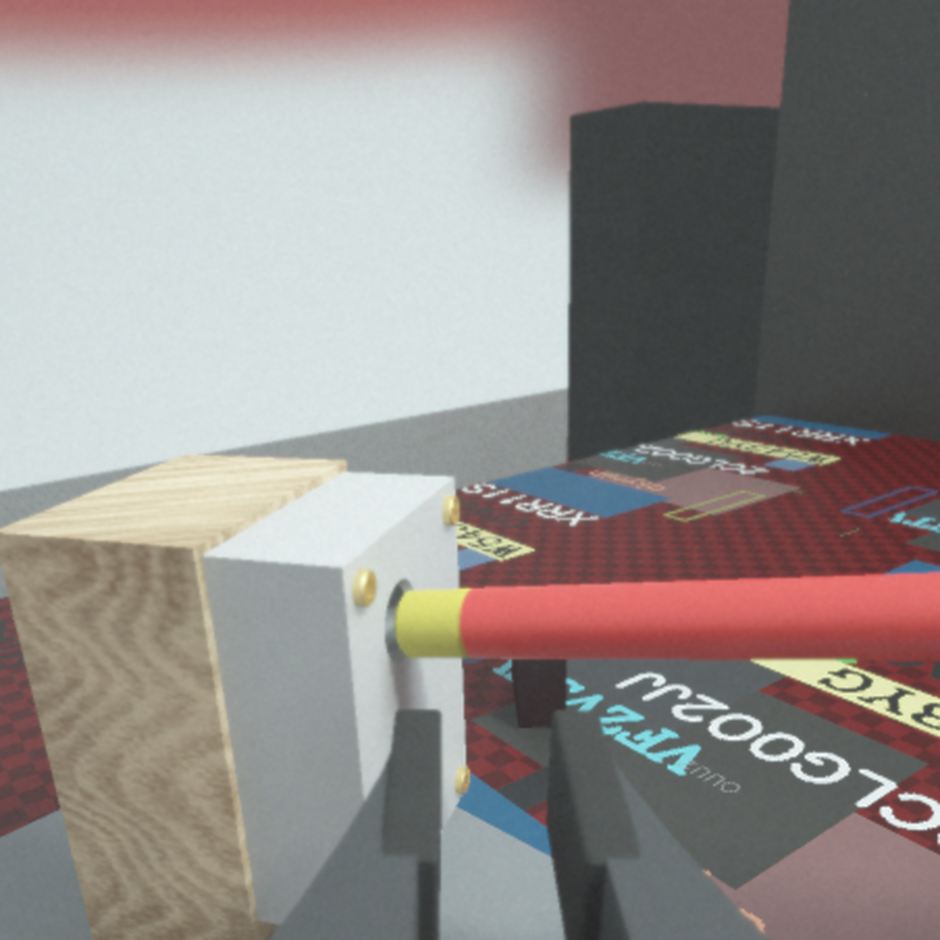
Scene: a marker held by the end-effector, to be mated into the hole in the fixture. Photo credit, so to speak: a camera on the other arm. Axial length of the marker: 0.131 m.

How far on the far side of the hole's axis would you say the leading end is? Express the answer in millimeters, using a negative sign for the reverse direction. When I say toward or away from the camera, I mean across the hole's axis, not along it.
-1.9
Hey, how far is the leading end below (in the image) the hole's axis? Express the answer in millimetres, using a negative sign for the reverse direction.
0.5
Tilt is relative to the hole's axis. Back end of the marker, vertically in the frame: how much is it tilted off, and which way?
6°, up
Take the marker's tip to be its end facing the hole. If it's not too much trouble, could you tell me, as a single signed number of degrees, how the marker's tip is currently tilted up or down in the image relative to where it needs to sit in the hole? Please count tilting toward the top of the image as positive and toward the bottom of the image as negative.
-6°
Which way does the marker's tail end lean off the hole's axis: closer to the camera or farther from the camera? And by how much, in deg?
7 deg closer
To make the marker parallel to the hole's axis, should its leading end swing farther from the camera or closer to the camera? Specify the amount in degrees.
7 deg closer
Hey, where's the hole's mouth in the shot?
(401, 620)
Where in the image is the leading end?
(408, 624)
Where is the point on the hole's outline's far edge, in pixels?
(413, 622)
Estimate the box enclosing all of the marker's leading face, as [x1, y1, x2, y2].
[394, 596, 420, 652]
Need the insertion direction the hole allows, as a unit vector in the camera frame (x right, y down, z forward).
[-0.94, -0.09, 0.34]
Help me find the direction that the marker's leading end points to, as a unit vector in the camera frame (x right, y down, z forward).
[-0.89, 0.03, 0.45]
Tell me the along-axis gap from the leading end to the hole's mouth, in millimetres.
2.2
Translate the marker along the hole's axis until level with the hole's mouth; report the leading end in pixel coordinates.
(396, 623)
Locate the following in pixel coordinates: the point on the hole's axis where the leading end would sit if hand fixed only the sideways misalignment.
(411, 622)
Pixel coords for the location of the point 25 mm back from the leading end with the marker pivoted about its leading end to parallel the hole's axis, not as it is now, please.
(543, 638)
